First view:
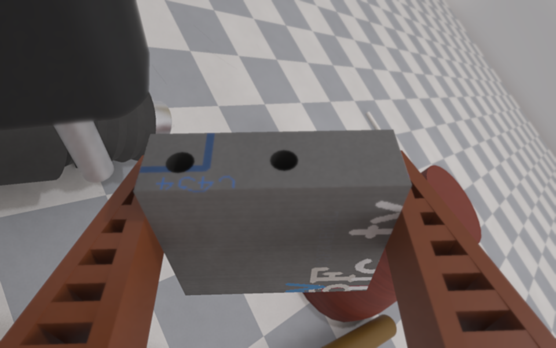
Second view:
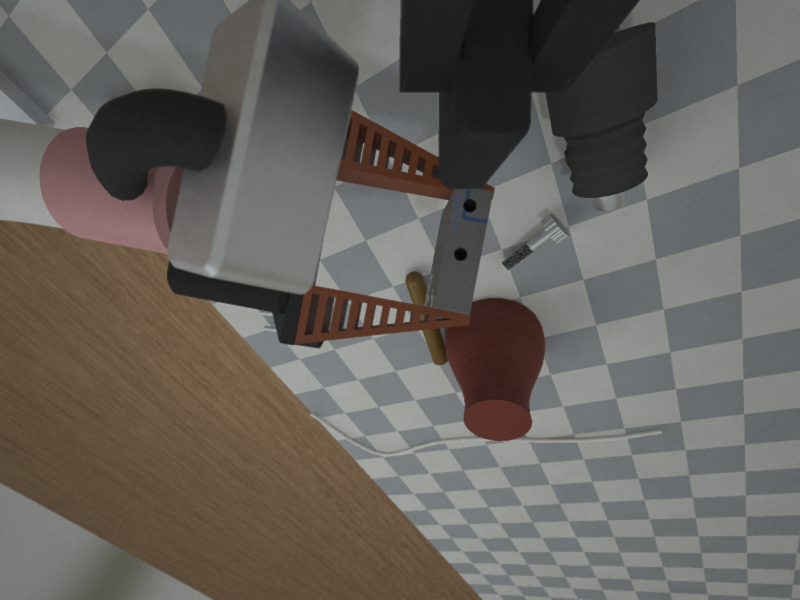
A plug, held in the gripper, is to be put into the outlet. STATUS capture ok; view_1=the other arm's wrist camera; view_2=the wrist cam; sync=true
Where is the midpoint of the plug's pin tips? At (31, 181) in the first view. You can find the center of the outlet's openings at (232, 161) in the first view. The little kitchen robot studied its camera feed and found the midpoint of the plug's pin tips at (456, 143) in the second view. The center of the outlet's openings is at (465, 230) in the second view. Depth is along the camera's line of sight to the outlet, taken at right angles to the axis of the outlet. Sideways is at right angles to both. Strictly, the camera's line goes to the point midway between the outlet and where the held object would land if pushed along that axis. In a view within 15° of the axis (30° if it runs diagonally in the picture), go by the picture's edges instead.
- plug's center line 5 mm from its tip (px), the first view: (14, 159)
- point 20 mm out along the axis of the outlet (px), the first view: (217, 66)
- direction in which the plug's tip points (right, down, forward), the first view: [-0.05, 0.64, 0.77]
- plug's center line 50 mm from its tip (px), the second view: (489, 58)
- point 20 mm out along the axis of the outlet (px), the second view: (477, 218)
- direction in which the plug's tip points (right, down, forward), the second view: [0.02, -0.06, 1.00]
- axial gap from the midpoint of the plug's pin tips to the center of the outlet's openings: 8 mm
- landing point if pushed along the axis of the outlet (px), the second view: (452, 152)
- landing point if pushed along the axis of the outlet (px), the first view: (55, 211)
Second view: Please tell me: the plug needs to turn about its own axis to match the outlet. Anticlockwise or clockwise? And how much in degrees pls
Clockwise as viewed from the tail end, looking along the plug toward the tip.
clockwise, 11°
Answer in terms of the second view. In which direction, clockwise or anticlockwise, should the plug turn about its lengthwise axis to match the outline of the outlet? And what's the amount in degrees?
clockwise, 11°
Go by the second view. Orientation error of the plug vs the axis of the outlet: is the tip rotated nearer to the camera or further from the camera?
further
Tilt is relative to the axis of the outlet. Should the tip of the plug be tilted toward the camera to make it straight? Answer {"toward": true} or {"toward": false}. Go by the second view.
{"toward": true}
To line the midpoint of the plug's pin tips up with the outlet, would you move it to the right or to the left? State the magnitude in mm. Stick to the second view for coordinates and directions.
right, 19 mm
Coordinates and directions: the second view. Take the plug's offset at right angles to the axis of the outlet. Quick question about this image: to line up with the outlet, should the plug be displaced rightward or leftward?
It should be displaced rightward.
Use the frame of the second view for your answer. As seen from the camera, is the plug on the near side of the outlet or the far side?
far
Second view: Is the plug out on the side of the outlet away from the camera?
Yes
